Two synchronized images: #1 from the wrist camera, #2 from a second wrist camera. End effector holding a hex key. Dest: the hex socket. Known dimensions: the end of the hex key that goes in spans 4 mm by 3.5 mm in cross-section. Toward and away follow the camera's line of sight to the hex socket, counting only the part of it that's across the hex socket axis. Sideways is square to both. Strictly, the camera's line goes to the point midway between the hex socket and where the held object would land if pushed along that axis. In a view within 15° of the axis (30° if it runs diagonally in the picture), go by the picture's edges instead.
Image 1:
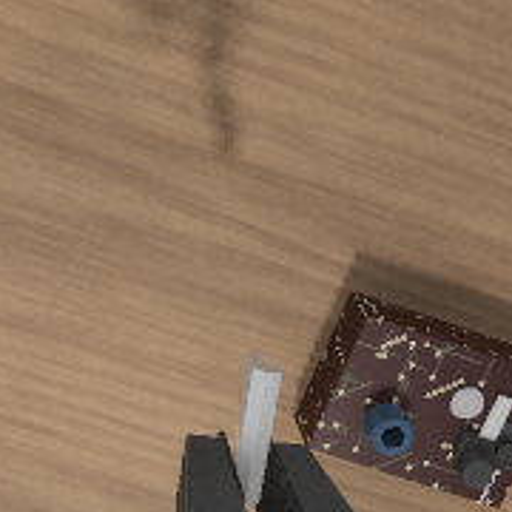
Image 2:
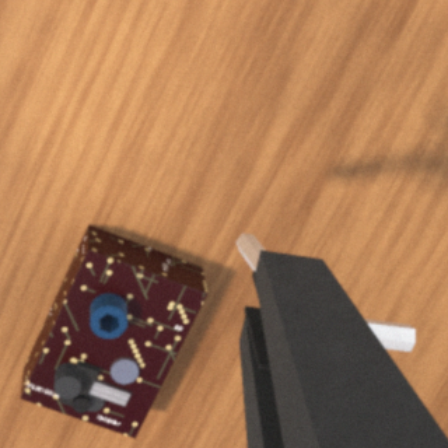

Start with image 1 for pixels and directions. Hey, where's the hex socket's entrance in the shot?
[392, 437]
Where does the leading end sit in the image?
[253, 362]
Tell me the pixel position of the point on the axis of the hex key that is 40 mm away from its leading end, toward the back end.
[248, 467]
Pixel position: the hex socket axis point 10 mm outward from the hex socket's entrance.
[408, 464]
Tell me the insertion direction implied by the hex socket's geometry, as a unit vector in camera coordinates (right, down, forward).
[-0.02, -0.33, 0.94]
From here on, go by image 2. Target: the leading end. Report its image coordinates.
[246, 242]
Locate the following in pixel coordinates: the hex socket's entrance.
[108, 323]
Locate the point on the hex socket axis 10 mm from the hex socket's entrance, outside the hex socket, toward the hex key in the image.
[109, 348]
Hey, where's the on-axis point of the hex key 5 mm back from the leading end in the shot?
[251, 250]
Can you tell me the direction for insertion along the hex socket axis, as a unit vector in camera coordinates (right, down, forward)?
[-0.02, -0.33, 0.94]
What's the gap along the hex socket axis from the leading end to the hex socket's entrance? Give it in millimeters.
19.7 mm
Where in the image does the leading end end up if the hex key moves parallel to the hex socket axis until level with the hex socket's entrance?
[233, 199]
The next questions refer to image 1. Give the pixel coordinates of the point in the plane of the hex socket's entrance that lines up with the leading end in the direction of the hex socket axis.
[234, 315]
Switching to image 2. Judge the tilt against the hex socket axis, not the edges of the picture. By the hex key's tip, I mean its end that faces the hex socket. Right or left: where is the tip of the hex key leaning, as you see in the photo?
left
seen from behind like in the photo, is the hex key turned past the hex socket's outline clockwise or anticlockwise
anticlockwise
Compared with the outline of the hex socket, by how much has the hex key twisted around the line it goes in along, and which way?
Anticlockwise, 13°.
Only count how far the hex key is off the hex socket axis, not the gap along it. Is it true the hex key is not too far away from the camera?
Yes
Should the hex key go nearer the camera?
No
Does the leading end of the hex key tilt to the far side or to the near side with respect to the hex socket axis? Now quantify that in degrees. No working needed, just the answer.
far side, 9 degrees
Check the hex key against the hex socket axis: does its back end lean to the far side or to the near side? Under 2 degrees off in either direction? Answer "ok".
near side
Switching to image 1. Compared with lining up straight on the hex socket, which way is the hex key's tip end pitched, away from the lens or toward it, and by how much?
Away from the lens, 8°
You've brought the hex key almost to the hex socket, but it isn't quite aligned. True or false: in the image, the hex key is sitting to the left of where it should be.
True
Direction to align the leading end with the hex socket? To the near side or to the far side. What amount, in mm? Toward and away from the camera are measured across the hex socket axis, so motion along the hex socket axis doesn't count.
far side, 34.4 mm
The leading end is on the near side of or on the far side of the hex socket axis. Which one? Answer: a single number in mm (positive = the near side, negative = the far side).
34.4
